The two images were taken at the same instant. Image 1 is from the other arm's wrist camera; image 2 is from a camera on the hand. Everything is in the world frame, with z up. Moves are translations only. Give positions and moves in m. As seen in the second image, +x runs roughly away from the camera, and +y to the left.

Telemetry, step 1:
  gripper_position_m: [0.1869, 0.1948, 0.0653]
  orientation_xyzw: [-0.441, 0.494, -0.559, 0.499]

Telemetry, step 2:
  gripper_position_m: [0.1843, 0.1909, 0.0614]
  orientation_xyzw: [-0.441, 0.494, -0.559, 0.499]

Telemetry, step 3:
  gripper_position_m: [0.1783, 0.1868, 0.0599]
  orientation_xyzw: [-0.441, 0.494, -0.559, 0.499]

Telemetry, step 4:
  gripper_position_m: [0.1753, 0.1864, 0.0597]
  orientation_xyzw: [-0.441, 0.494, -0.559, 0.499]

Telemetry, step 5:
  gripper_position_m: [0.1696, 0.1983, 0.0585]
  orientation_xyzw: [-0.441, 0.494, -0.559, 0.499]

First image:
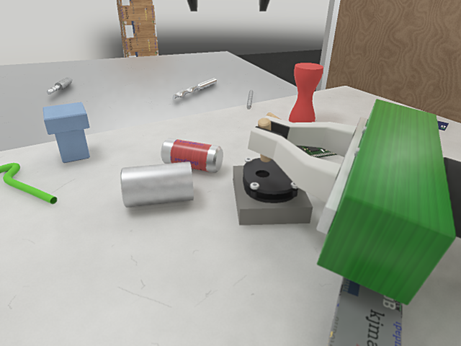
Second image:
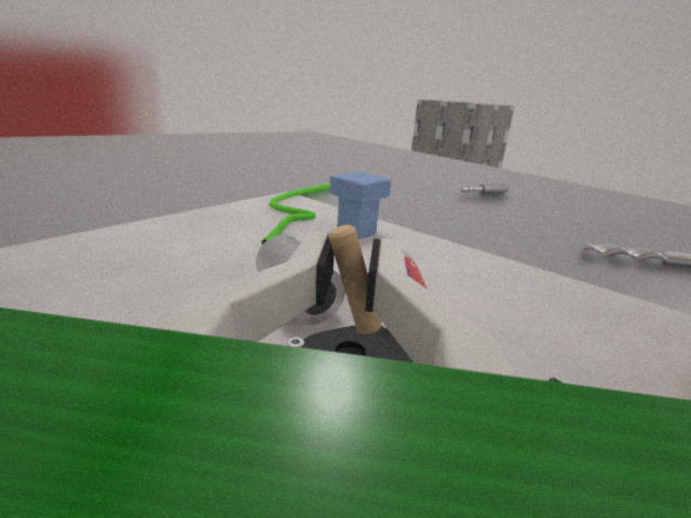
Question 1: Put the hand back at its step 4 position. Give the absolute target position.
[0.1753, 0.1864, 0.0597]
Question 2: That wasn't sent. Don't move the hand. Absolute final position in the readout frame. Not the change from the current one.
[0.1696, 0.1983, 0.0585]
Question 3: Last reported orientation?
[-0.441, 0.494, -0.559, 0.499]
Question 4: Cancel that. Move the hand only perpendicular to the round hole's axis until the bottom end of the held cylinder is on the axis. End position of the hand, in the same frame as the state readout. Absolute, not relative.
[0.1702, 0.2042, 0.0585]
